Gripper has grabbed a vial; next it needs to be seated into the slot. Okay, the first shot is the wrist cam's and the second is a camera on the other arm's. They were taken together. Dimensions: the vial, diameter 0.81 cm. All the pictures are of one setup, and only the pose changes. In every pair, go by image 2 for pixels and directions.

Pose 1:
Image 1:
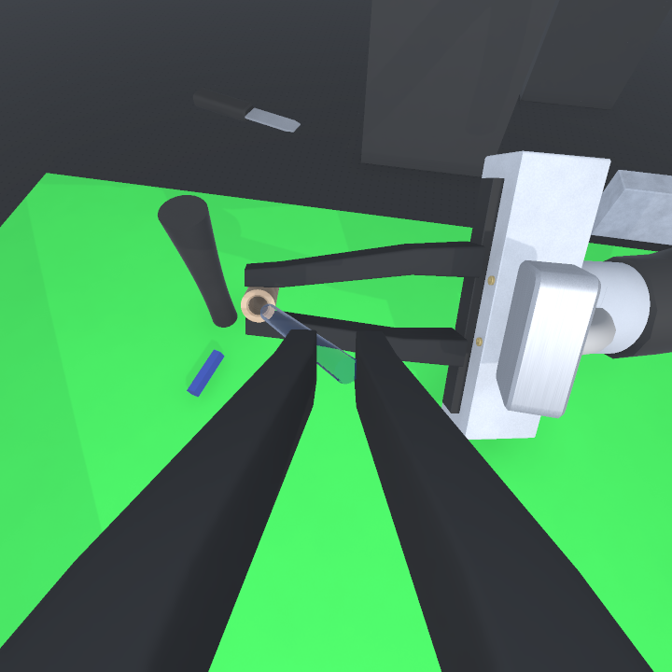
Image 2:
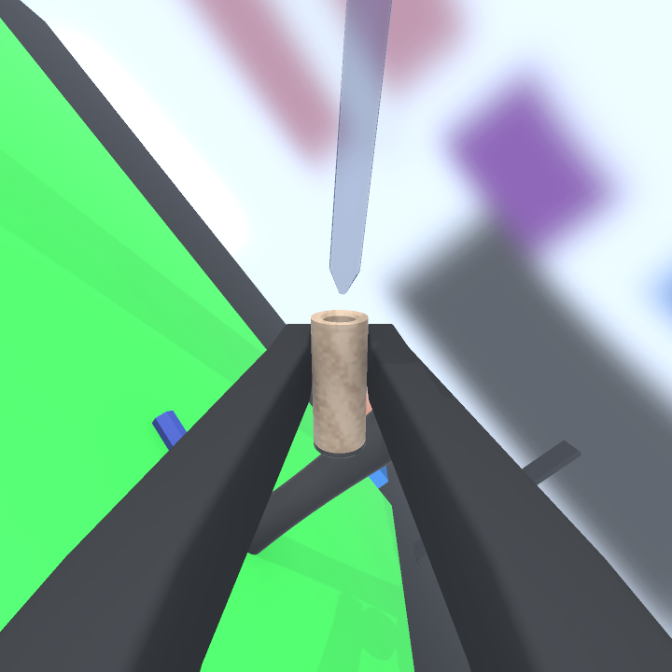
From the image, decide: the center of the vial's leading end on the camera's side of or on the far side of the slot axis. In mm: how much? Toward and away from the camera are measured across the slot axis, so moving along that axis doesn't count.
camera's side, 3.7 mm
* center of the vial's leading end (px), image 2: (342, 292)
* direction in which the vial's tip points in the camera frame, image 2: [-0.08, 0.78, 0.63]

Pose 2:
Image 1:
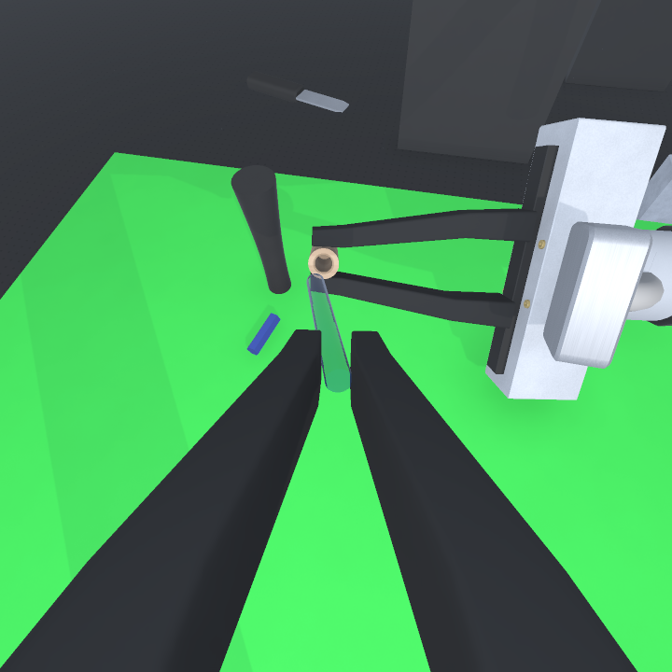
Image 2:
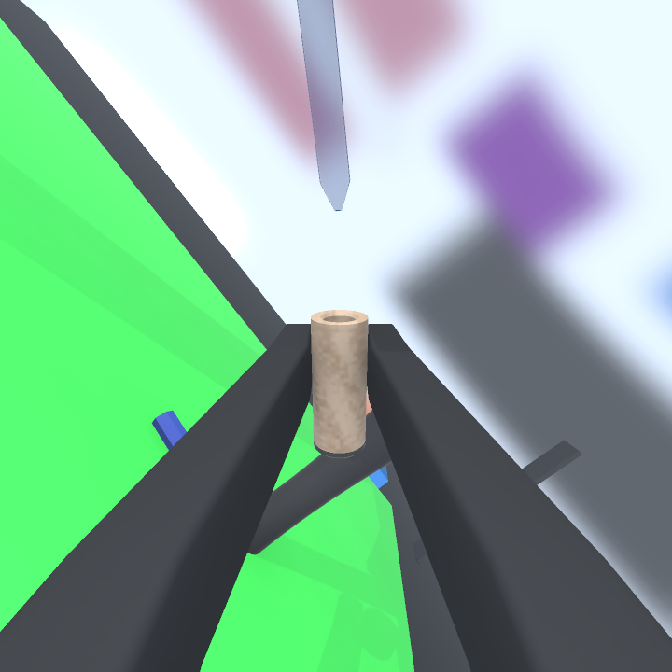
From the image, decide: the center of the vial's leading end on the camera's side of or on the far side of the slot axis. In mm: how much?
far side, 4.1 mm
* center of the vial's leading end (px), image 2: (338, 210)
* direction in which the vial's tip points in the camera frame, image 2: [0.11, 0.89, 0.43]

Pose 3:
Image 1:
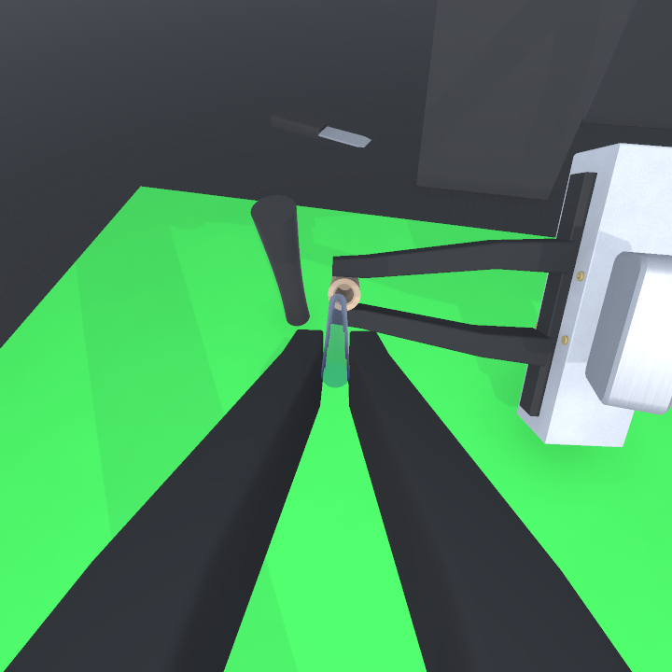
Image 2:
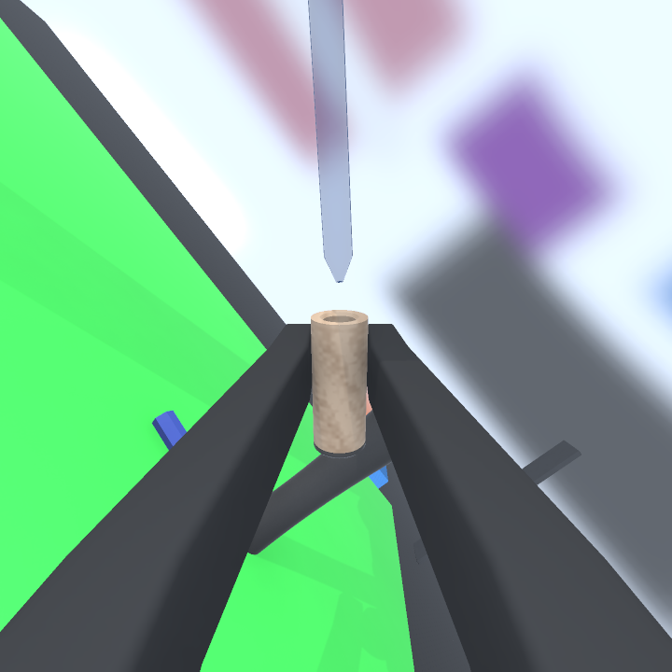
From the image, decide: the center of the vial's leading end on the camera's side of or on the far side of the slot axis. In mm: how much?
far side, 2.9 mm
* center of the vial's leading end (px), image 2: (339, 281)
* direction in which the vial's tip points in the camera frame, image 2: [0.05, 0.94, 0.34]

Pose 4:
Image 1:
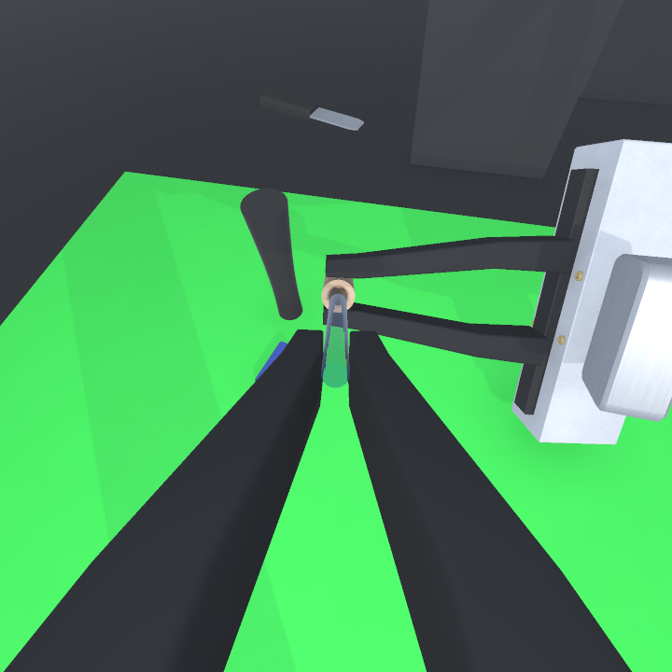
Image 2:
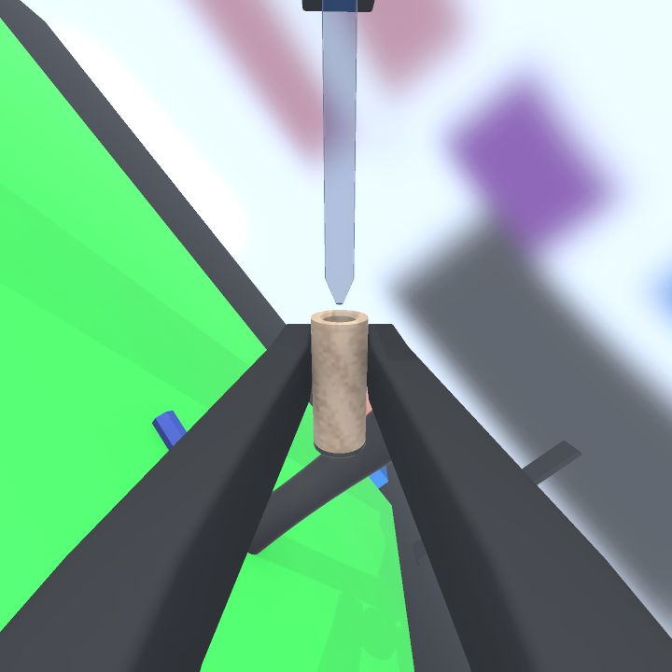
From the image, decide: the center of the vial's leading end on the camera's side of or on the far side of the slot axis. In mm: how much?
0.0 mm
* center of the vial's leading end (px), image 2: (339, 303)
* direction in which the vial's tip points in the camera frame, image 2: [0.00, 0.95, 0.32]

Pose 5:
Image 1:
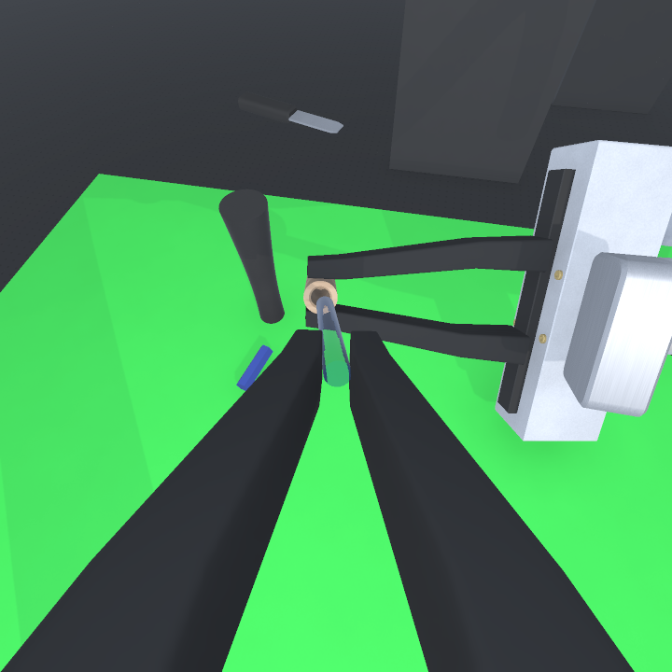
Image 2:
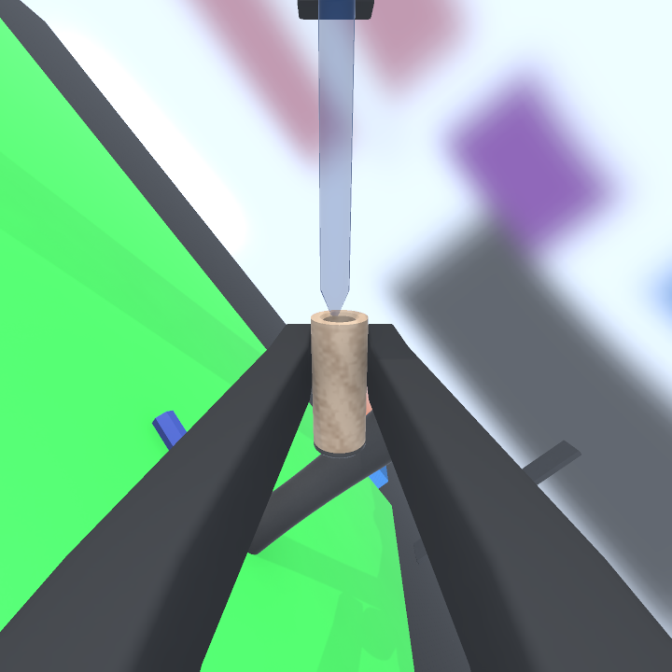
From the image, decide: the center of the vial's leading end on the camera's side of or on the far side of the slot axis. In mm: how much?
camera's side, 1.8 mm
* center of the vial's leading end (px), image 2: (334, 315)
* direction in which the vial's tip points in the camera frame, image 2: [-0.01, 0.93, 0.36]

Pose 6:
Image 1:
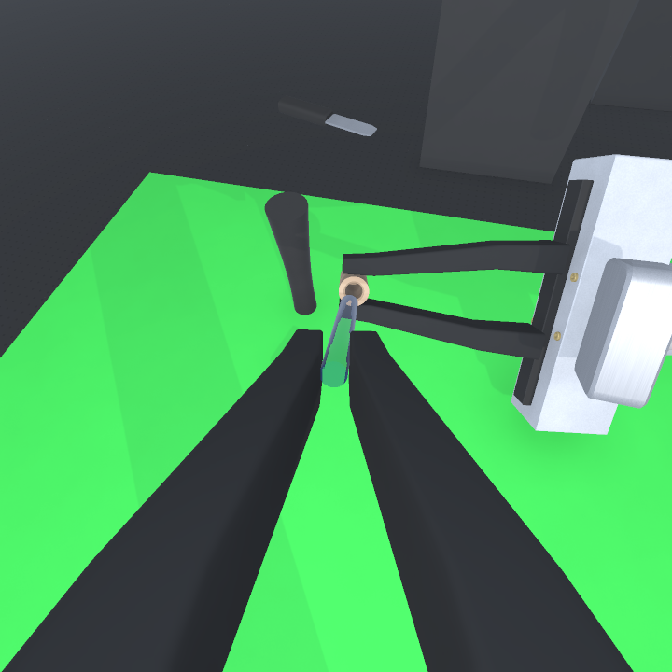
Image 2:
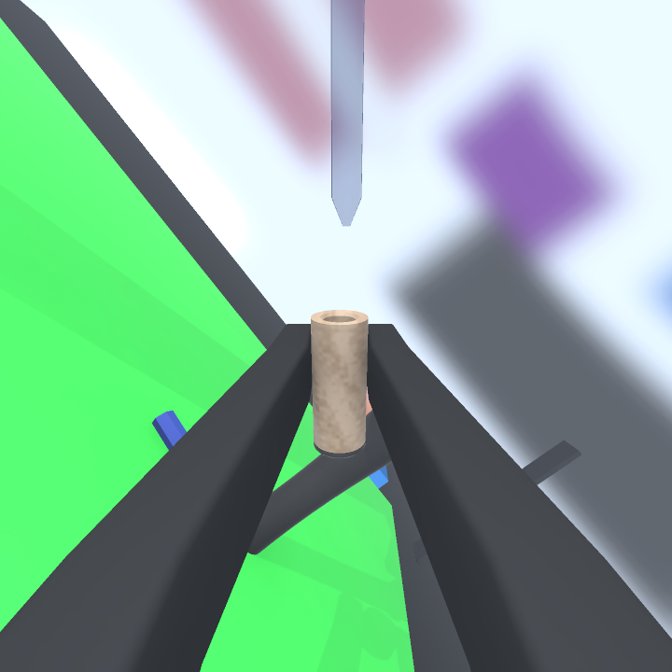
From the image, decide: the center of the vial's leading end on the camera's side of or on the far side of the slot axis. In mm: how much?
far side, 2.2 mm
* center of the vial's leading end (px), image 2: (346, 226)
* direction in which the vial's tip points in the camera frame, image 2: [0.00, 0.96, 0.27]
